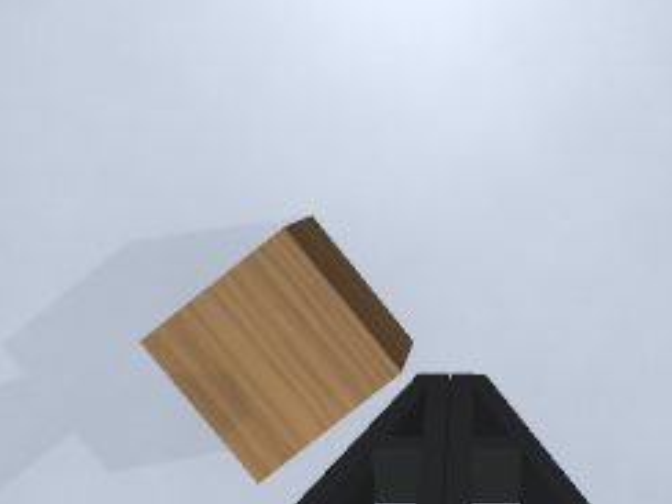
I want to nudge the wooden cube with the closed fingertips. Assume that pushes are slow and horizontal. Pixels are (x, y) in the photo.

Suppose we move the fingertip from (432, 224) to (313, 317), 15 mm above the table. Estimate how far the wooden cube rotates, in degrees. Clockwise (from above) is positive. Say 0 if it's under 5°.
0
